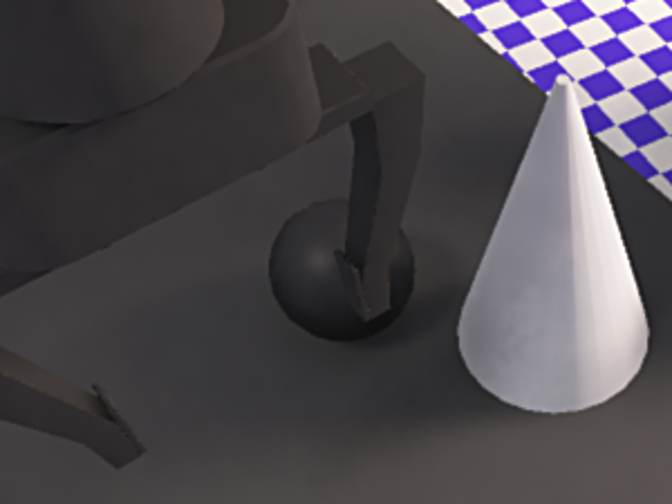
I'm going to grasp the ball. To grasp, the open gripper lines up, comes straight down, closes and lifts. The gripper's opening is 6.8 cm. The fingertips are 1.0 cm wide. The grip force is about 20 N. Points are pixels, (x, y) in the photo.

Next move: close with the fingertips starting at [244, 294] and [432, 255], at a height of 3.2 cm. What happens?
It's held firmly, and lifts cleanly.
